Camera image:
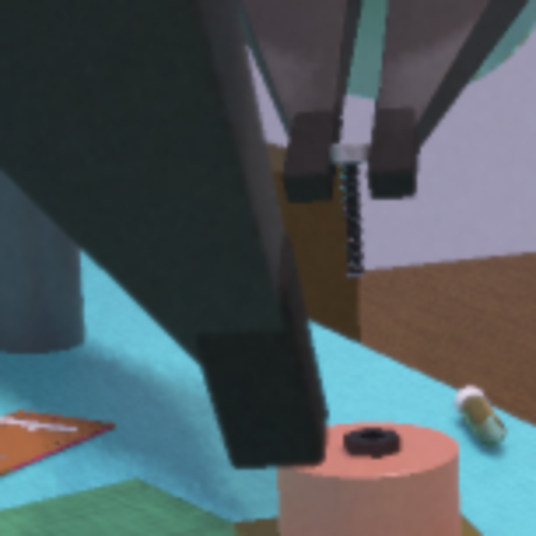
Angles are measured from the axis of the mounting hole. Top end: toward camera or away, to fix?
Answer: toward

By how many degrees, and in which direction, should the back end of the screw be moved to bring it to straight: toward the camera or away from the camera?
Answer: 11°, toward the camera

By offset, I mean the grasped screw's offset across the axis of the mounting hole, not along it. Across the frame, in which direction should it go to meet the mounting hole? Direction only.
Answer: right

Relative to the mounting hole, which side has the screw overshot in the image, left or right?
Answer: Left
